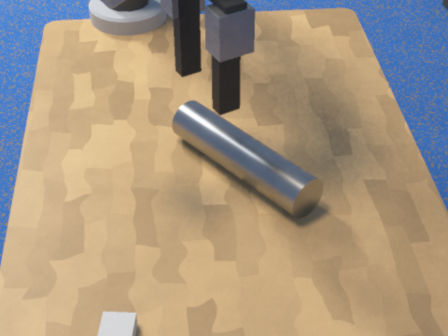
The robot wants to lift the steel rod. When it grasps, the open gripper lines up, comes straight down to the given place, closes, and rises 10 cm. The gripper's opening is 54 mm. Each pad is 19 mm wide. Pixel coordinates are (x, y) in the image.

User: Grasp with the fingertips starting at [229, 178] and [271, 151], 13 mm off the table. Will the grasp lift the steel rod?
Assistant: Yes
